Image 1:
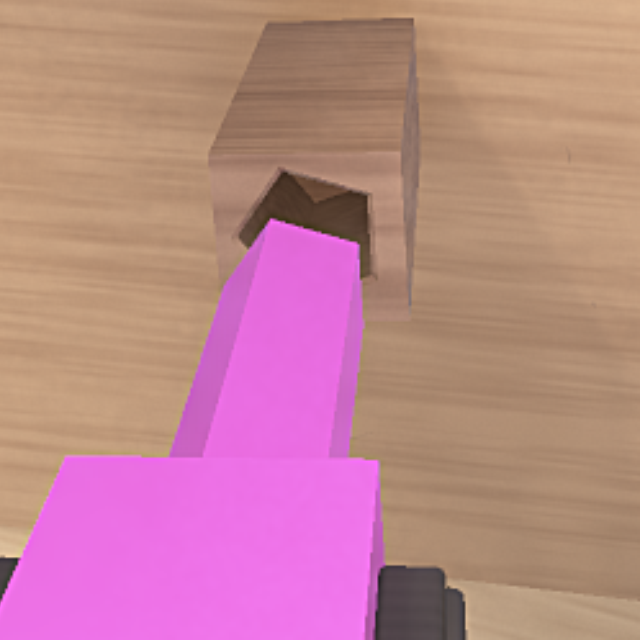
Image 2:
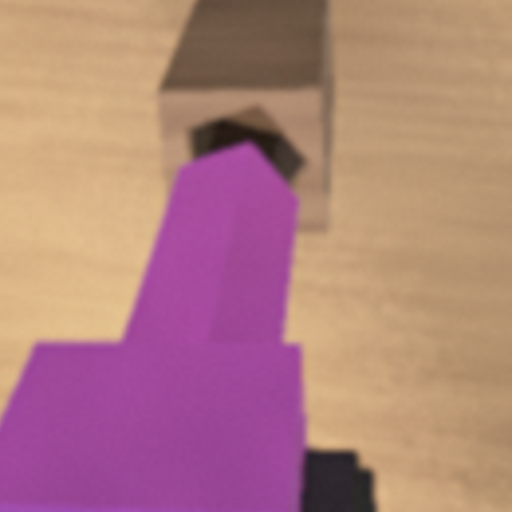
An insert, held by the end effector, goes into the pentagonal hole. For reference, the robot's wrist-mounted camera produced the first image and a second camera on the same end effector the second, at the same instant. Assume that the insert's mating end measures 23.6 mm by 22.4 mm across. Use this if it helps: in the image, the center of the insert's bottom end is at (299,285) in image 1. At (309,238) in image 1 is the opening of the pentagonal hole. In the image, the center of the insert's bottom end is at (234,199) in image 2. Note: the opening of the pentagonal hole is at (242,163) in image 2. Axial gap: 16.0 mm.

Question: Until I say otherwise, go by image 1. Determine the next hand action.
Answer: It's lined up and straight, so push it straight in.
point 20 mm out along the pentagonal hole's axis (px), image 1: (296,295)
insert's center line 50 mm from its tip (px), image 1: (257,477)
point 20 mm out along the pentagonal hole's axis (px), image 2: (232,211)
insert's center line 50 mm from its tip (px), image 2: (198,360)
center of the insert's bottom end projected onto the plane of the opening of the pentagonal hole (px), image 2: (242,162)
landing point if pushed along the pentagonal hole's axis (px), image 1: (309,240)
